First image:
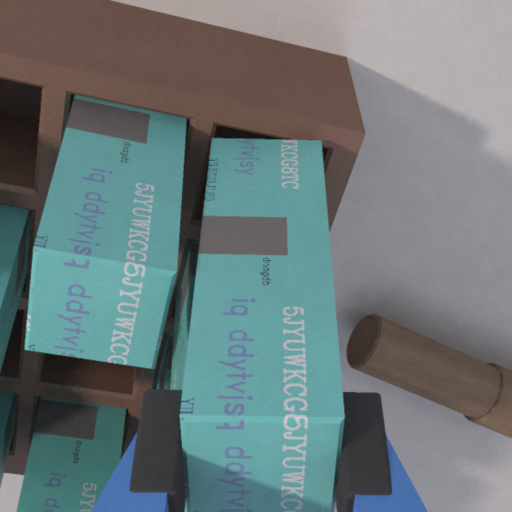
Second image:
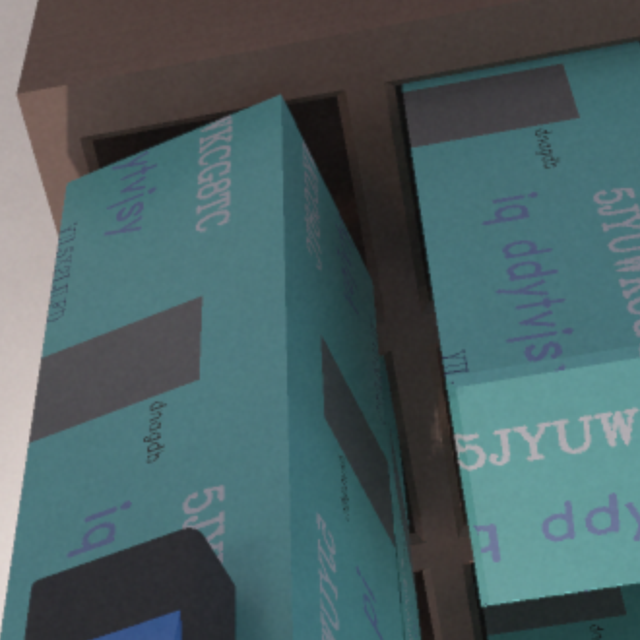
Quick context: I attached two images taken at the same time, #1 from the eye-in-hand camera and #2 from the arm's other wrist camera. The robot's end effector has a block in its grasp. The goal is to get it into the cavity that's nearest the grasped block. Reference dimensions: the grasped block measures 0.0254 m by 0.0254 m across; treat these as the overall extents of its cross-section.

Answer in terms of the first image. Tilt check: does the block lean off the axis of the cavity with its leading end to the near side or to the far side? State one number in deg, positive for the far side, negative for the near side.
+2
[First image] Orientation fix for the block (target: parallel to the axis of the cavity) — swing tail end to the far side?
yes
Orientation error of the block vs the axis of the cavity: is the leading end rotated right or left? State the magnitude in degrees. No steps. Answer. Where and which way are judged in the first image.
3° right
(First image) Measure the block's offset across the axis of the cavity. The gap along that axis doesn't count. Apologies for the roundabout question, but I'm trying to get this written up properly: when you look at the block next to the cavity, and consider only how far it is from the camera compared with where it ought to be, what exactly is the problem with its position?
It's too close to the camera
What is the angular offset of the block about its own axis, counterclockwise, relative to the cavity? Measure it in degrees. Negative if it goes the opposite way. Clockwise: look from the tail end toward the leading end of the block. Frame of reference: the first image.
+13
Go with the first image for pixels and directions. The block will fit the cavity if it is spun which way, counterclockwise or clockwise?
clockwise
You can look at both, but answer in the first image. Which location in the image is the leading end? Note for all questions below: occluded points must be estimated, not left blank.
(265, 185)
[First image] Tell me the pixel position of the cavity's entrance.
(259, 187)
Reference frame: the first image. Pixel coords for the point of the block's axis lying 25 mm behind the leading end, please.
(265, 244)
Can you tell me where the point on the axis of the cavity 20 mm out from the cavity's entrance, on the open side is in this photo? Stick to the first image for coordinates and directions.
(262, 235)
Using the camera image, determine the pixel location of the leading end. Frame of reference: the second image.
(223, 229)
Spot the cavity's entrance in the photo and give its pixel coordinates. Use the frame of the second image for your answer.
(238, 232)
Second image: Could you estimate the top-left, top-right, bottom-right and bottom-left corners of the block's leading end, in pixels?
(76, 182), (277, 99), (363, 275), (173, 347)
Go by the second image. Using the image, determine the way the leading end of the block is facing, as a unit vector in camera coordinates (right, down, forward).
[-0.01, -0.66, 0.75]
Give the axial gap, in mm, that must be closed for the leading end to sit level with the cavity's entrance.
1.0 mm
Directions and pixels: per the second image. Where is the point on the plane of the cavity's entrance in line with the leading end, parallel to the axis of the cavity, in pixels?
(223, 225)
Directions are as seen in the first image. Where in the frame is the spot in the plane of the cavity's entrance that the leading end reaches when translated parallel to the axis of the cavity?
(265, 183)
